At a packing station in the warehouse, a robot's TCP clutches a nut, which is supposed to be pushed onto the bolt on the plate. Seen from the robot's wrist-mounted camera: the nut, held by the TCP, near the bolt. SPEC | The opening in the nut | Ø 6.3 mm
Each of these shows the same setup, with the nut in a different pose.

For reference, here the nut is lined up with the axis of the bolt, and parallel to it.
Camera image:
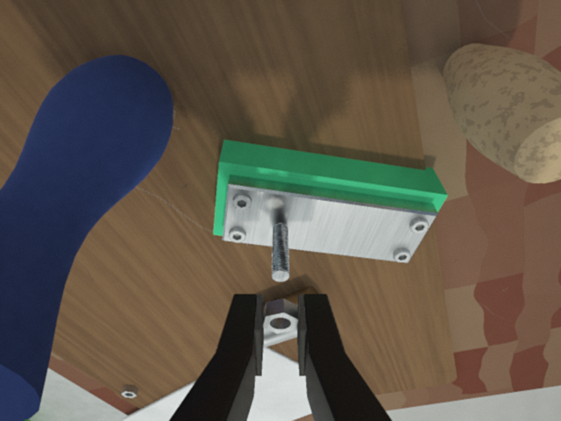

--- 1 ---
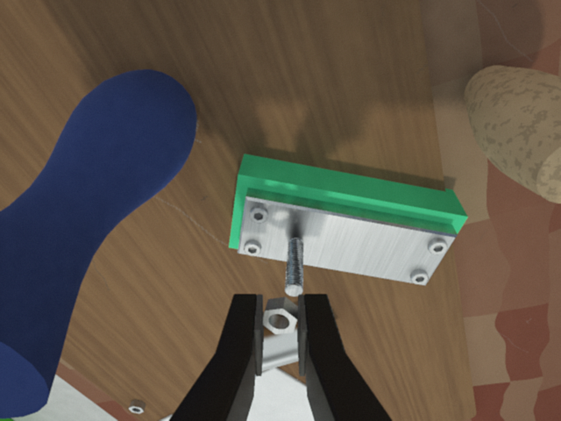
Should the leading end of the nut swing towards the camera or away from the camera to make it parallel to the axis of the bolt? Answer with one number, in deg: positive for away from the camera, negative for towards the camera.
-7
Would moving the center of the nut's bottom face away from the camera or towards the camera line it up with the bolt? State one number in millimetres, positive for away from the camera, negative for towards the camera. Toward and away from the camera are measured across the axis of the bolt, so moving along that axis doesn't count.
1.6
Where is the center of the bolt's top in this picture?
(293, 290)
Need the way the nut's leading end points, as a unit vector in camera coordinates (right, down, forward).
[0.18, -0.50, 0.85]

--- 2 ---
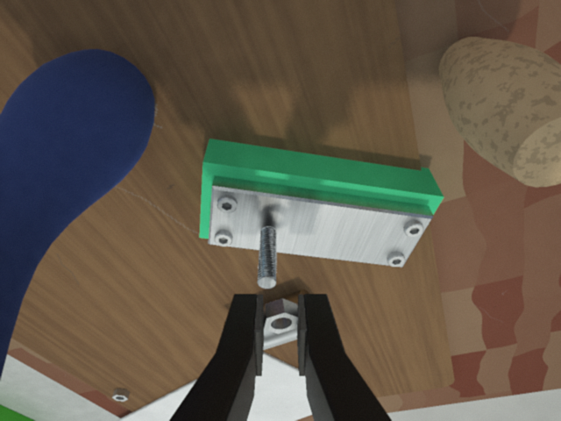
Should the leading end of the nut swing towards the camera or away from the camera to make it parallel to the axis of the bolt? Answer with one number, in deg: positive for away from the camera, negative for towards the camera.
0
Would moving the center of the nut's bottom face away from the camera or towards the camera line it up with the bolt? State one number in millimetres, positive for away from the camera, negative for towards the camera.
-3.0
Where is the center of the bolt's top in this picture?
(266, 283)
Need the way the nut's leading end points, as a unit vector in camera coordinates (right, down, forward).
[-0.13, -0.66, 0.74]

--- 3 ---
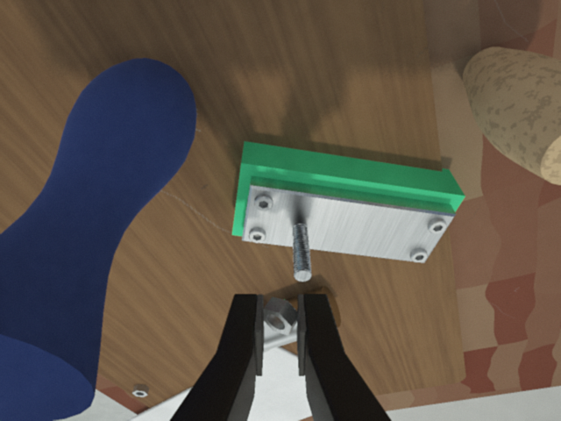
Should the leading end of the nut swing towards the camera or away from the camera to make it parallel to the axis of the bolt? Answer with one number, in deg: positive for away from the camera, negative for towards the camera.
-2
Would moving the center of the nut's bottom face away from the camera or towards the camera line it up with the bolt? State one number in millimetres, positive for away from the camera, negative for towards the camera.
1.7
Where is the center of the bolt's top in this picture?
(302, 276)
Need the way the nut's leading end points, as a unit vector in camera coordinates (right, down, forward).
[0.52, -0.55, 0.65]

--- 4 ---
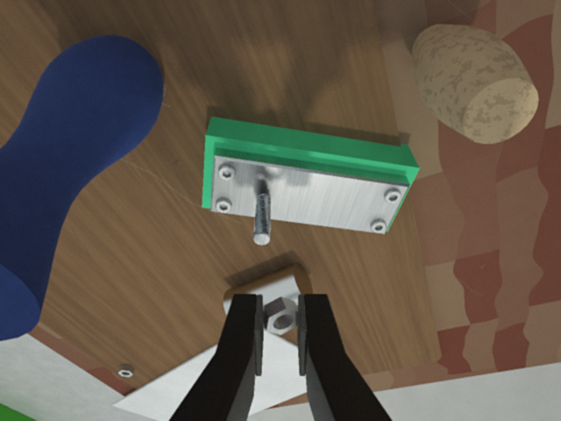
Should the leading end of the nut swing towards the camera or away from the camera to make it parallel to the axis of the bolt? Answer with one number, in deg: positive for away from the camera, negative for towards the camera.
-8
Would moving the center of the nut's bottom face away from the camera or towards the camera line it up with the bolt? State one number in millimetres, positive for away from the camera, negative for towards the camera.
-1.9
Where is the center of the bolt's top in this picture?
(261, 239)
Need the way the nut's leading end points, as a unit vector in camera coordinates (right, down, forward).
[-0.31, -0.53, 0.79]

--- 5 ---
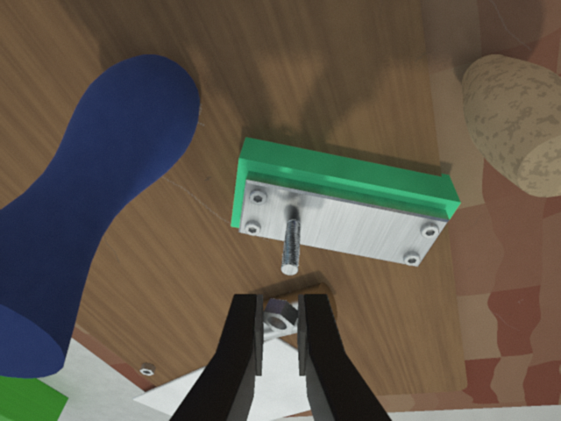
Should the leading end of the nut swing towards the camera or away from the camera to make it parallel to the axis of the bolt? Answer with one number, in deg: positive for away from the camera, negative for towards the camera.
3
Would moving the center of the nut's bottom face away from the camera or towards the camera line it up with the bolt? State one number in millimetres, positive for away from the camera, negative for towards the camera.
3.8
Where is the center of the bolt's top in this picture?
(289, 269)
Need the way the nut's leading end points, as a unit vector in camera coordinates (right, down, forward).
[0.39, -0.64, 0.66]
